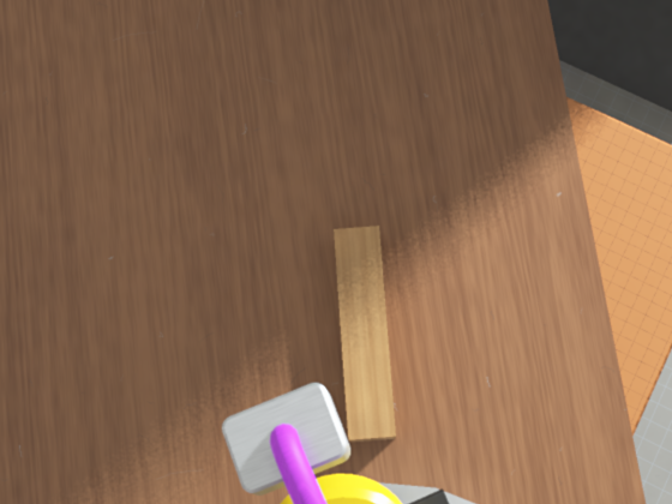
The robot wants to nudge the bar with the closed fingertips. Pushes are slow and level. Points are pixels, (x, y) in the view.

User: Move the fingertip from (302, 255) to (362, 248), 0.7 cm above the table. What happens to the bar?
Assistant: It slides, and turns clockwise by about 20° (seen from above).
